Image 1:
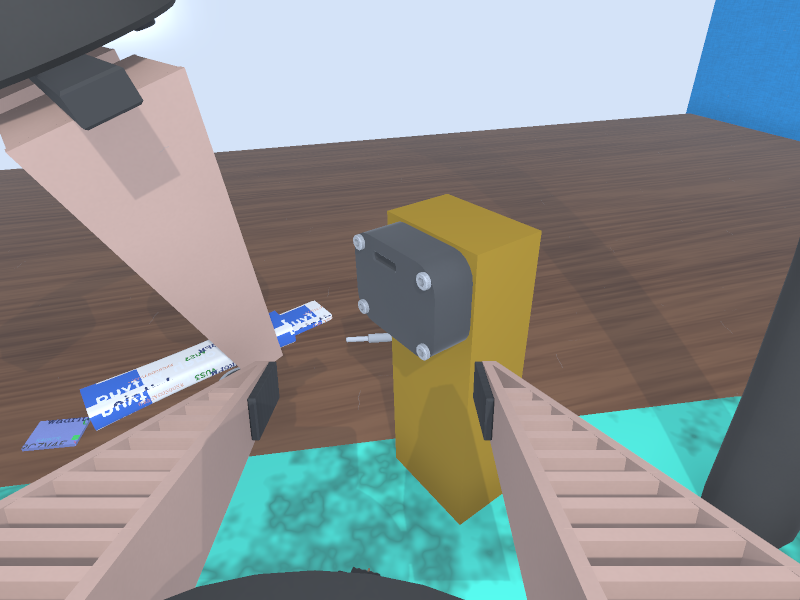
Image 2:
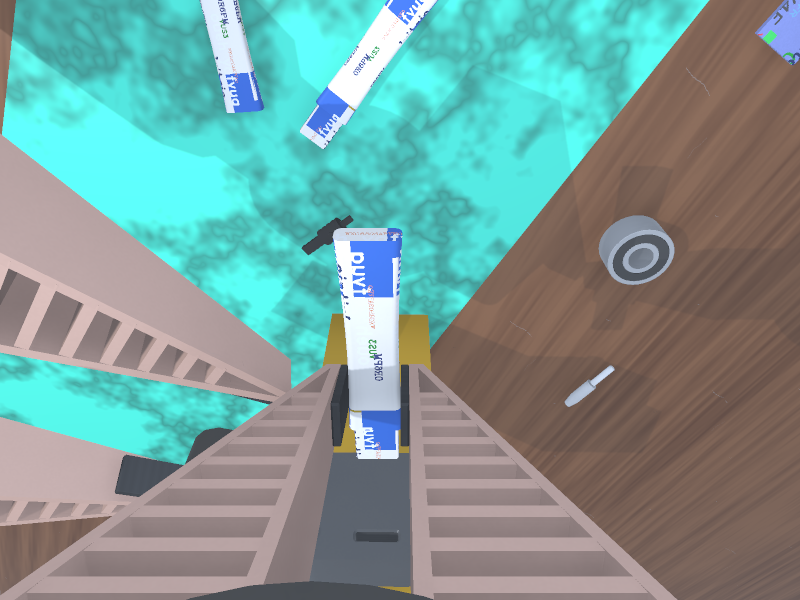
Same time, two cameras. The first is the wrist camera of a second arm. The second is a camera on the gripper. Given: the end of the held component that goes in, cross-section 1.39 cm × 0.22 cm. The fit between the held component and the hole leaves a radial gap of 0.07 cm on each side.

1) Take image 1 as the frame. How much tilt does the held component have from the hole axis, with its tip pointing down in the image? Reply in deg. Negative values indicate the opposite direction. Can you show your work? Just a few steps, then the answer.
Tip at (323, 309)
50 mm back along its center line: (193, 364)
If it were straight, that would be at (191, 359)
The difference has a component of 6.0 px down in the image
At about 3.0 px/mm, that's 6.0 / 3.0 = 2.0 mm
Its tail end leans asin(2.0 / 50) = 2° that way, so its tip points up in the image
Final answer: -2

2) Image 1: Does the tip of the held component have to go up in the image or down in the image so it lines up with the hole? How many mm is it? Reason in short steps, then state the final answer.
Tip at (323, 309), hole at (383, 261)
Gap along the axis ≈ 28.8 mm
Pushed straight in, it lands at (384, 286)
Its miss has a component of 23.3 px down in the image
Scale that way ≈ 2.46 px/mm
Offset = 23.3 / 2.46 = 9.5 mm
Final answer: 9.5 mm up

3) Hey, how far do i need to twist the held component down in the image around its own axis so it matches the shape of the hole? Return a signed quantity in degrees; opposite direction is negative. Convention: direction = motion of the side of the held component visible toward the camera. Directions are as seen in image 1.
0

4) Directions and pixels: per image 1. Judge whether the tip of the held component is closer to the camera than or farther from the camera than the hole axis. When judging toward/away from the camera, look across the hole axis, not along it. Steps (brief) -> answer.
Image 1: tip at (323, 309), hole at (383, 261)
Image 2: tip at (377, 456), hole at (376, 535)
Let g be the gap along the axis, d the offset away from image 1's camera, and s the offset downward in image 1
s ≈ 9.5 mm
In image 1 it looks 28.0 mm out along the axis: 0.87 g + 0.5 d - 0.01 s = 28.0
In image 2 it looks 0.9 mm across the axis (right is positive): 0.87 d - 0.49 s = 0.9
Solving: g = 28.6 mm, d = 6.4 mm
Final answer: farther
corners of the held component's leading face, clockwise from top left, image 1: (314, 300), (331, 314), (332, 318), (315, 304)
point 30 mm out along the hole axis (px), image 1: (317, 284)
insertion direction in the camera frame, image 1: [0.80, -0.32, 0.51]
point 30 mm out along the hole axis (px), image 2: (375, 484)
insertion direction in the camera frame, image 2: [-0.02, 0.80, 0.60]
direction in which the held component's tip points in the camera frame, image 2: [0.00, 0.82, 0.57]
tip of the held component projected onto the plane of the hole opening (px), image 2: (378, 505)
